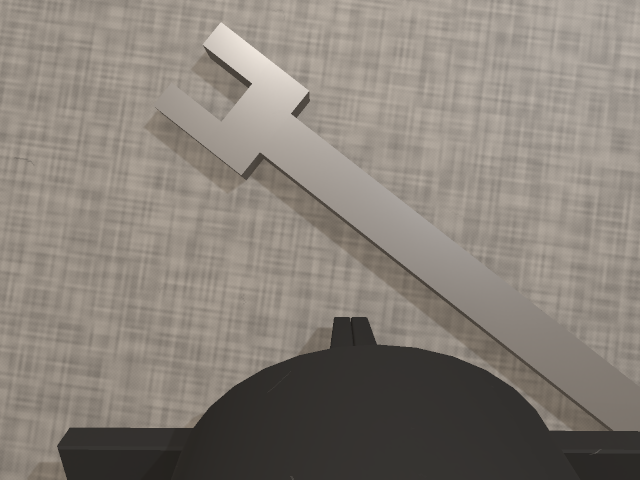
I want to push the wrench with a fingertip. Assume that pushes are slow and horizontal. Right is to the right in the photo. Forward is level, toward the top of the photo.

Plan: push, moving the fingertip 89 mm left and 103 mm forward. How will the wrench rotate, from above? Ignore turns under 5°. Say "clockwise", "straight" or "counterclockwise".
straight

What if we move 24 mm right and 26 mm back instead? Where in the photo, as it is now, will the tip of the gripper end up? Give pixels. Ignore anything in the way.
(422, 422)
